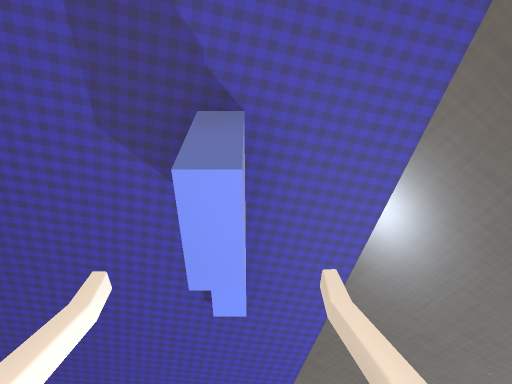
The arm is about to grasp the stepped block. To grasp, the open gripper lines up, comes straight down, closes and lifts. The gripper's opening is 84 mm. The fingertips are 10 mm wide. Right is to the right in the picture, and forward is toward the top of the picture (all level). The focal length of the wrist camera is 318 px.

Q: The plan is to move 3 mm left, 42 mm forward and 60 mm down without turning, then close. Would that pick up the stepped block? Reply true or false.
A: true

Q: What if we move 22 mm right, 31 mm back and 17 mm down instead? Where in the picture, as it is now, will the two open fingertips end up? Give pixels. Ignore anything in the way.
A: [183, 298] and [352, 296]

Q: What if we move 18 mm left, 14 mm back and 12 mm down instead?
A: [88, 282] and [274, 280]

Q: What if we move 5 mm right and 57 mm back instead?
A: [148, 363] and [319, 360]
